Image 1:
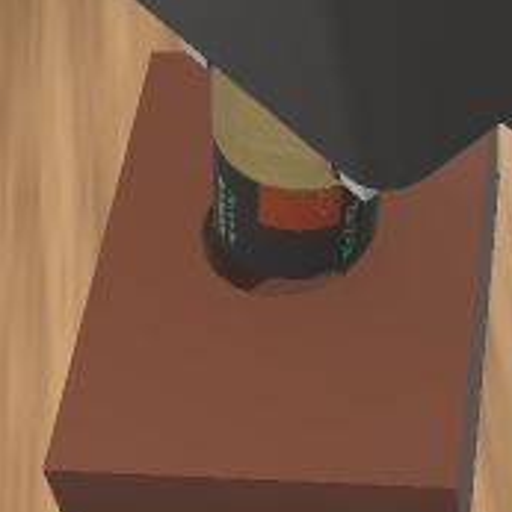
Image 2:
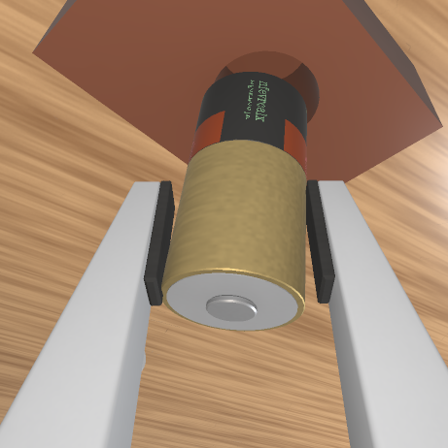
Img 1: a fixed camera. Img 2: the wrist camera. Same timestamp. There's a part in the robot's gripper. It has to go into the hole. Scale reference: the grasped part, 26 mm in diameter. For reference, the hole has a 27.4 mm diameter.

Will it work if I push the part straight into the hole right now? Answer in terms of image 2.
Not yet. Tilt the part's rear end 5° to the right and 6° toward the viewer, pivoting on its tip. Move the part 2.9 mm to the right. Then push it straight in.
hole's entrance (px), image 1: (286, 228)
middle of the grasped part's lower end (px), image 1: (295, 216)
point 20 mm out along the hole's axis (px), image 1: (271, 147)
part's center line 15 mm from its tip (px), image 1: (298, 154)
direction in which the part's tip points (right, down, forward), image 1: [-0.13, 0.65, 0.75]
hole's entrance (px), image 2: (265, 99)
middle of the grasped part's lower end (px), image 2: (254, 113)
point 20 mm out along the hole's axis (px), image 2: (267, 151)
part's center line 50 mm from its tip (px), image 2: (231, 305)
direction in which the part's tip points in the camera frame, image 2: [0.08, -0.77, 0.63]
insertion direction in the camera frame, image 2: [-0.01, -0.70, 0.72]
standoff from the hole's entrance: 5.3 mm
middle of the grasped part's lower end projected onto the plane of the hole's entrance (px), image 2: (253, 100)
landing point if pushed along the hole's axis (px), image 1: (299, 237)
